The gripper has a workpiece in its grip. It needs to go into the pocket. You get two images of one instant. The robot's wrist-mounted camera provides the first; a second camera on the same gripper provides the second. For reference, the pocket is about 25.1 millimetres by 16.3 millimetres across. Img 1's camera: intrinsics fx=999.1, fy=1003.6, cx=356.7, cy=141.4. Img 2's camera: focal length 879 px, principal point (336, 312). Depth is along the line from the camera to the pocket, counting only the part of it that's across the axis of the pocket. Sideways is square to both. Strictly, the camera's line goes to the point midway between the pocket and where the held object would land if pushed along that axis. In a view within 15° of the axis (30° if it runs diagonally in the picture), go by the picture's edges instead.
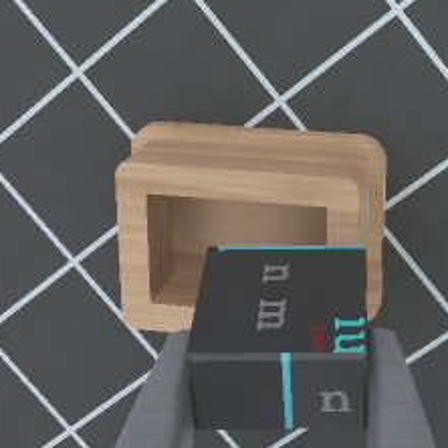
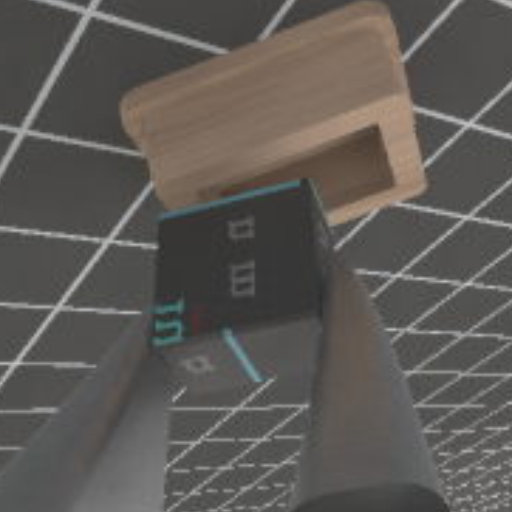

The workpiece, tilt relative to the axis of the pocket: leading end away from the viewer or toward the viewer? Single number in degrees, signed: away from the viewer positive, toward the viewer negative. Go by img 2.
12
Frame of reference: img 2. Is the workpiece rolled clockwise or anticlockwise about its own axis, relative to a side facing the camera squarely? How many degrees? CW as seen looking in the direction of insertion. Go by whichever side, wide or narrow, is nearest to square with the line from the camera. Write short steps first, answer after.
Across its leading end, its midline runs from (181, 238) to (317, 205)
Square to the camera, that would run from (175, 223) to (320, 220)
So it's rolled about 19° anticlockwise
Answer: Anticlockwise, 19°
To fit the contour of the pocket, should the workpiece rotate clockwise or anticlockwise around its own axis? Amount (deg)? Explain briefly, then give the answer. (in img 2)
Across its leading end, its midline runs from (181, 238) to (317, 205)
Matched to the pocket, that would run from (180, 237) to (318, 205)
So it's rolled about 1° anticlockwise
Answer: Clockwise, 1°
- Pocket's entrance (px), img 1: (236, 256)
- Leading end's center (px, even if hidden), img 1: (288, 278)
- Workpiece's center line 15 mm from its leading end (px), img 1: (282, 355)
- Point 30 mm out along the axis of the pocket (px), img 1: (163, 365)
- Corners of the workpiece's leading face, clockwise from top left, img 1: (213, 247), (360, 245), (360, 309), (219, 310)
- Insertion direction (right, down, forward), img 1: [0.15, -0.29, 0.95]
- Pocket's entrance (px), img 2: (301, 189)
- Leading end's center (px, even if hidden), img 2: (248, 222)
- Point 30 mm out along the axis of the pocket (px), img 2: (366, 389)
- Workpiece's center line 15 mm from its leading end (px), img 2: (251, 312)
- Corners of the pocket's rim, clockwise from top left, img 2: (194, 191), (378, 122), (396, 186), (233, 247)
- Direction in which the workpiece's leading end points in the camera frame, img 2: [-0.08, -0.81, 0.59]
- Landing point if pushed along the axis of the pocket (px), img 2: (243, 204)
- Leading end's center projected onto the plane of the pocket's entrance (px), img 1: (292, 270)
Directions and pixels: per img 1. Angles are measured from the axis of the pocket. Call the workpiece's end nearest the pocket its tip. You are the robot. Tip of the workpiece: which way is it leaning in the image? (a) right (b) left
b
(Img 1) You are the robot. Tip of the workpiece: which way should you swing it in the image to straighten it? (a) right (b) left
a
